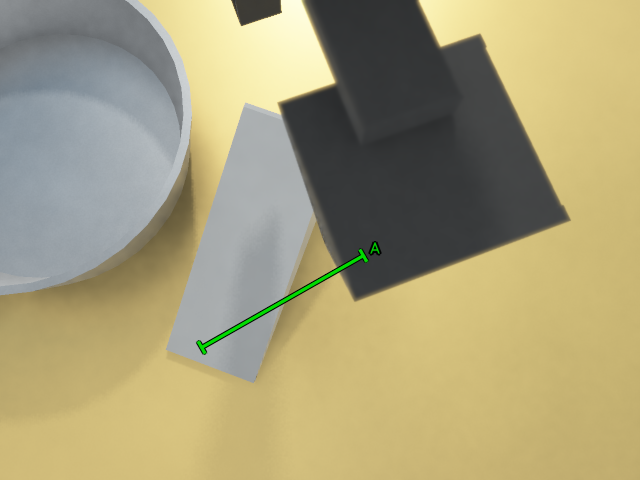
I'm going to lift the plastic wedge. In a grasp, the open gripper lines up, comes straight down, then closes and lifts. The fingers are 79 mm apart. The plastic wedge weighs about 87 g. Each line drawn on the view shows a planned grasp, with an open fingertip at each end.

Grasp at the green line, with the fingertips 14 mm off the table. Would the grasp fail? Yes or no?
Yes

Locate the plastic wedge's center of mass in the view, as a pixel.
(264, 218)
